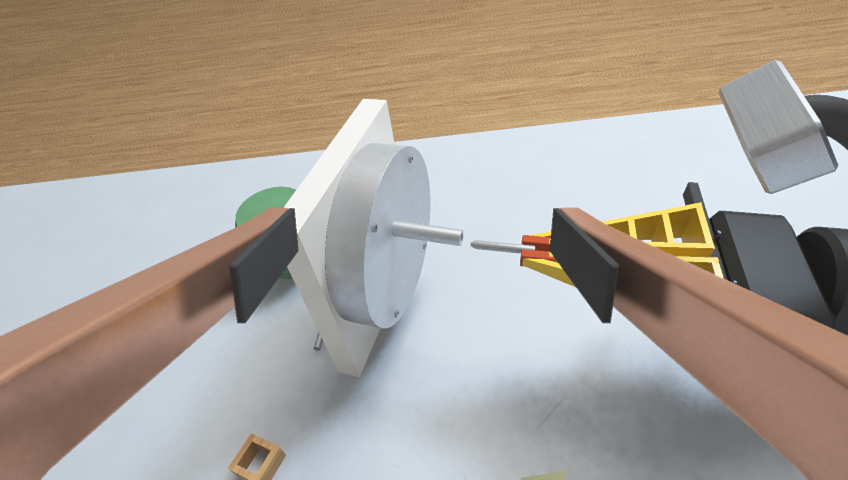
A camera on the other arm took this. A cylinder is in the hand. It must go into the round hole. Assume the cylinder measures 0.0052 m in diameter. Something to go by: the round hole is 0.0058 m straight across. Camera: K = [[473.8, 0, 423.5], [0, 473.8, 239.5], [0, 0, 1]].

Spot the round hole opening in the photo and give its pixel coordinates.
(461, 238)
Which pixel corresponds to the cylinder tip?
(470, 244)
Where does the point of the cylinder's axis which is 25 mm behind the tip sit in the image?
(514, 248)
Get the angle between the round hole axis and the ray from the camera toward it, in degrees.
78°
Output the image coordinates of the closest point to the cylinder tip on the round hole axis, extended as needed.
(472, 239)
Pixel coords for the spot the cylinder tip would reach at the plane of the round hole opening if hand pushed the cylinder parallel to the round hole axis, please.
(460, 242)
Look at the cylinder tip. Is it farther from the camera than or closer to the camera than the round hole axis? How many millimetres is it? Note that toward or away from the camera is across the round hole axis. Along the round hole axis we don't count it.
Can't tell exactly from this view: probably between 7 mm closer and 5 mm farther. I'd look again from closer, or from another side.
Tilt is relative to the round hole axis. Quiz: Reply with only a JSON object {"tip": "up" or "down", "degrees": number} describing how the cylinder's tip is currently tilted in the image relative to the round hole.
{"tip": "down", "degrees": 3}
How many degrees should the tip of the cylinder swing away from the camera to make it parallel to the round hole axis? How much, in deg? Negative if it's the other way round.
+7
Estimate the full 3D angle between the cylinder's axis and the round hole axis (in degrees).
7°
